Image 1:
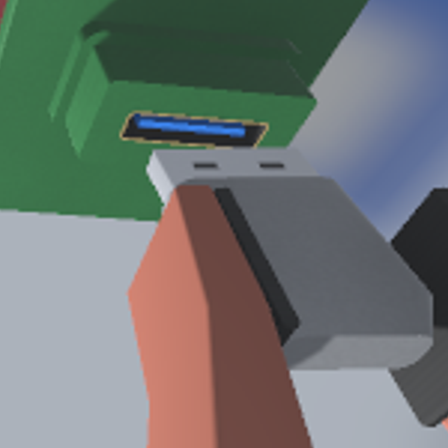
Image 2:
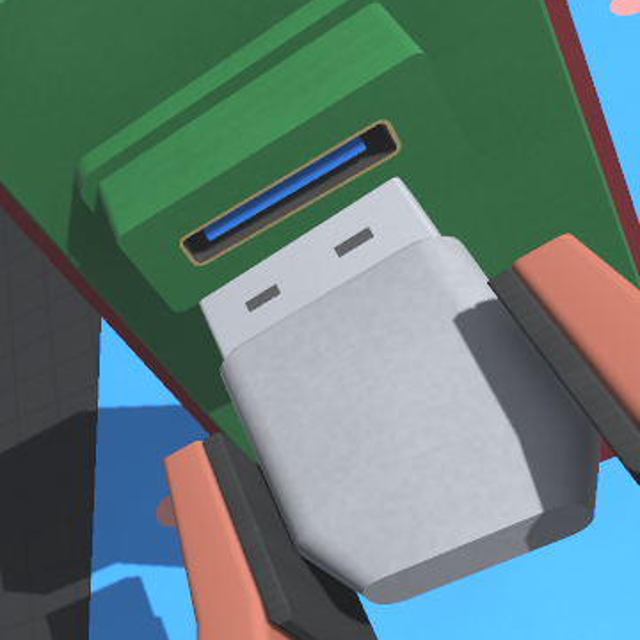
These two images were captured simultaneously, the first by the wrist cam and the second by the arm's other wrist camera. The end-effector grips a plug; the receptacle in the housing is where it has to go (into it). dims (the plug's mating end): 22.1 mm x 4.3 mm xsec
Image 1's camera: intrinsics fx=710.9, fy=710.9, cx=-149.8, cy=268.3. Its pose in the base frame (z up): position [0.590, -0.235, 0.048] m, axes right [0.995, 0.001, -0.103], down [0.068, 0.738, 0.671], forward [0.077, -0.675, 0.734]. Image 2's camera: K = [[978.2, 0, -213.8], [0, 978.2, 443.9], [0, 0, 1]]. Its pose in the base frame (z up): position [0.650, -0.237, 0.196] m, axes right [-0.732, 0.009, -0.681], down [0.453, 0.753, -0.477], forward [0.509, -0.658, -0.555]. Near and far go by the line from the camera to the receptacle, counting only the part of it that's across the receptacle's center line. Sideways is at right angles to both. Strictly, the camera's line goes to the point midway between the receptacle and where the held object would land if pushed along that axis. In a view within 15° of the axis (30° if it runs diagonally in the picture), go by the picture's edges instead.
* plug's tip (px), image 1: (220, 159)
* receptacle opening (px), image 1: (193, 131)
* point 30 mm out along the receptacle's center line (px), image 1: (267, 268)
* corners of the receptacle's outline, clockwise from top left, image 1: (132, 113), (267, 125), (252, 148), (120, 137)
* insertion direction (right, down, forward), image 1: [0.00, -0.74, 0.67]
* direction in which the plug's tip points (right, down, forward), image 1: [-0.01, -0.69, 0.72]
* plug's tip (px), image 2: (299, 251)
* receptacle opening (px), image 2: (285, 197)
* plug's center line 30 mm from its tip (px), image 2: (427, 477)
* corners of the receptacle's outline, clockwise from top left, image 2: (180, 241), (383, 120), (398, 149), (198, 265)
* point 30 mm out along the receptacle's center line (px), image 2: (398, 390)
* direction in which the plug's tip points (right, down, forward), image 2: [-0.05, -0.79, 0.62]
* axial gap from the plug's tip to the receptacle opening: 7.7 mm
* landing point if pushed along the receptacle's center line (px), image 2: (275, 208)
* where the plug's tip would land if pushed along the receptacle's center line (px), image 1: (203, 128)
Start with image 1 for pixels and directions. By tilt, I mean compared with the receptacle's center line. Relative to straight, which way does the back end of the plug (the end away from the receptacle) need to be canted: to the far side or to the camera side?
Far side
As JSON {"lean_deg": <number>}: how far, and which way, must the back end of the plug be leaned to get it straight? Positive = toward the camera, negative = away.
{"lean_deg": -2.6}
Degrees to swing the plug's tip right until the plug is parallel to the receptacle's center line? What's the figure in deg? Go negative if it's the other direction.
+3.0
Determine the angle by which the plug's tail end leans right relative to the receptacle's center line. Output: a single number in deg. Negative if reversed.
+3.0
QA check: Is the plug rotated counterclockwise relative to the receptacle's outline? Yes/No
Yes
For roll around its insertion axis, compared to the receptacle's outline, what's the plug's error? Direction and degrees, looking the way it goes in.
Counterclockwise 5.9°
